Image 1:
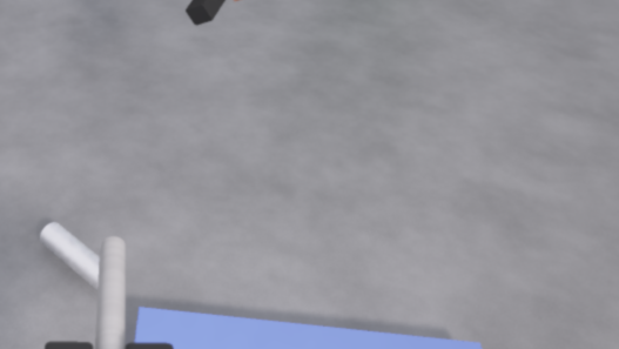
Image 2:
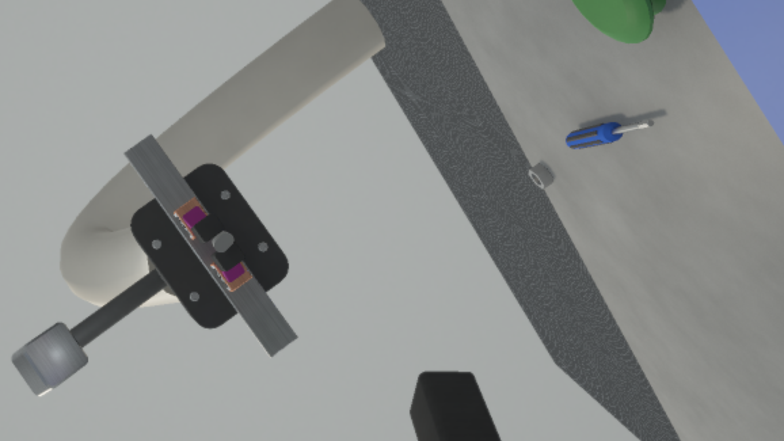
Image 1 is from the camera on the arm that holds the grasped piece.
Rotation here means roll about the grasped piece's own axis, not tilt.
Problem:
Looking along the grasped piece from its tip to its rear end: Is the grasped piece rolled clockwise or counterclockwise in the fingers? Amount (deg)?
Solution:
counterclockwise, 10°
